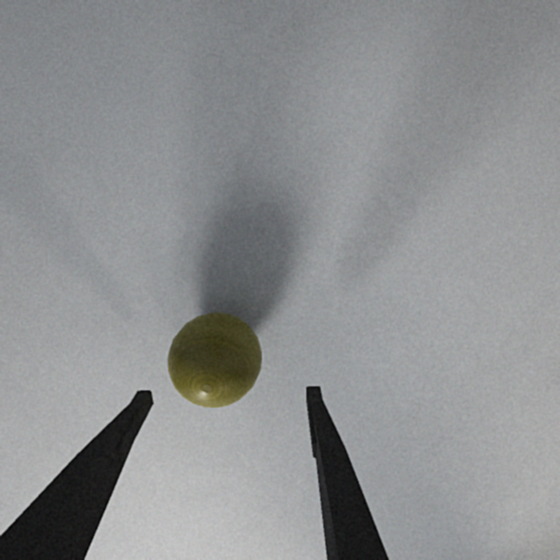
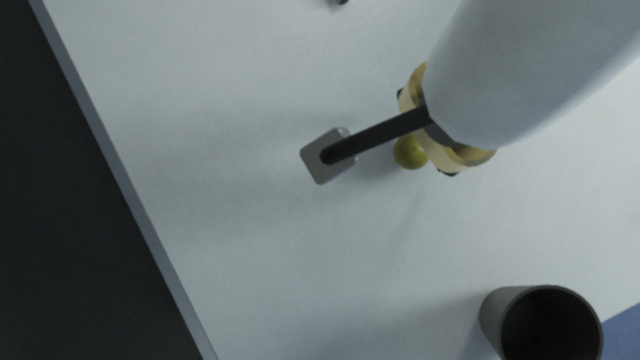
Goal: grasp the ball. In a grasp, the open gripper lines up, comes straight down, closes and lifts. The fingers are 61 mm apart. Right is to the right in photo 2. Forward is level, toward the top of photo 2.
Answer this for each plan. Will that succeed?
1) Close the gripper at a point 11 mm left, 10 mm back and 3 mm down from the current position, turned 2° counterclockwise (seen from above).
Yes.
